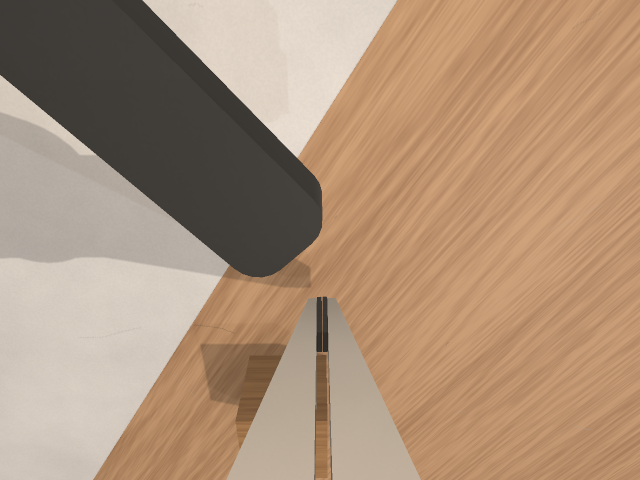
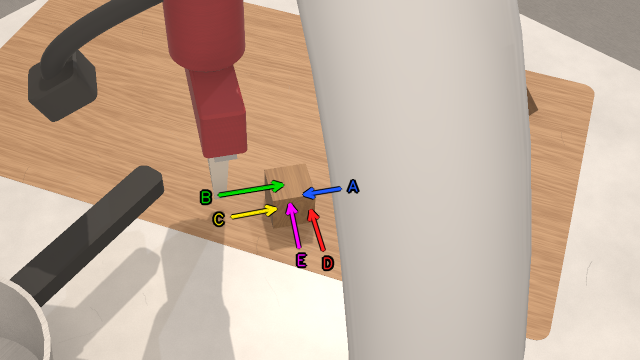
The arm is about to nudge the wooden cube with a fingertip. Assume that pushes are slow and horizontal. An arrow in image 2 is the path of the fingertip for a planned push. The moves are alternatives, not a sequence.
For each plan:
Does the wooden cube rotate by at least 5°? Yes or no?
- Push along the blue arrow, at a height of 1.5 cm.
No
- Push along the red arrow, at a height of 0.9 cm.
Yes
